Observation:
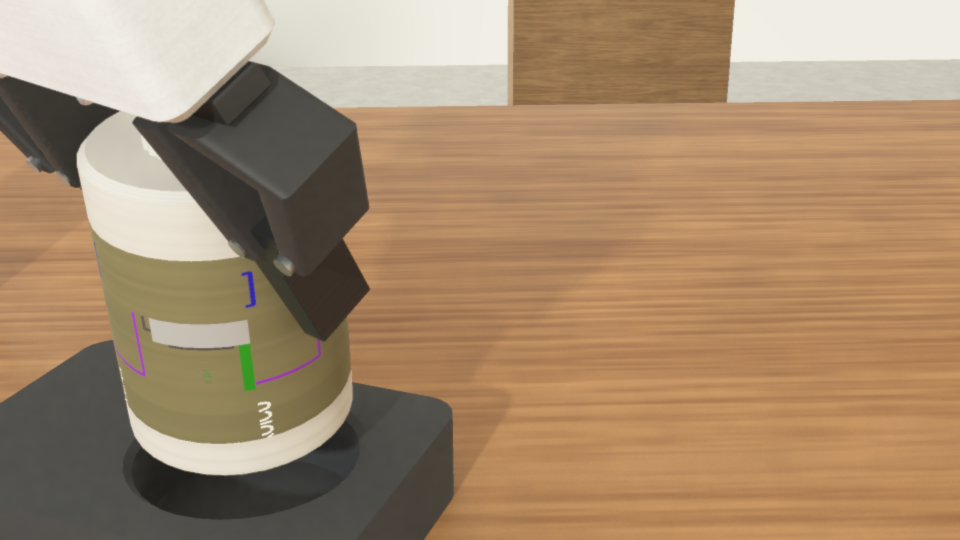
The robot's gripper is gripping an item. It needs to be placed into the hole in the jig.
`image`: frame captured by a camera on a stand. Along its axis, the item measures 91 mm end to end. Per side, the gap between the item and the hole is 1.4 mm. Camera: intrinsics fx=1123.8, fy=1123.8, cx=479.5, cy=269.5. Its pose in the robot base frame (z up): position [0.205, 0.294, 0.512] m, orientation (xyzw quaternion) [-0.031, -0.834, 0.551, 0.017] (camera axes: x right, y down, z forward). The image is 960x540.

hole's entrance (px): (247, 448)
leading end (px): (244, 405)
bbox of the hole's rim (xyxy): [130, 392, 359, 514]
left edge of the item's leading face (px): (139, 420)
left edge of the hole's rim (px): (130, 463)
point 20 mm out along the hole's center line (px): (240, 383)
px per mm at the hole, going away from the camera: 1.9
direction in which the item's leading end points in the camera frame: [-0.01, 0.85, 0.53]
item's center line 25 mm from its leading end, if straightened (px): (235, 320)
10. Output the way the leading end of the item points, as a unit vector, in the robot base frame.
[0.00, -0.16, -0.99]
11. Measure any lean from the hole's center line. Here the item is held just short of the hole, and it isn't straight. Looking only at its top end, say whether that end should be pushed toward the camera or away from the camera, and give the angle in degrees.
Away from the camera, 9°
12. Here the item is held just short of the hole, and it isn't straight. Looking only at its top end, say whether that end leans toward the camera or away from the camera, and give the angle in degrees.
Toward the camera, 9°
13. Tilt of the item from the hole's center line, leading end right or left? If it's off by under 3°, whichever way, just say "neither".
neither
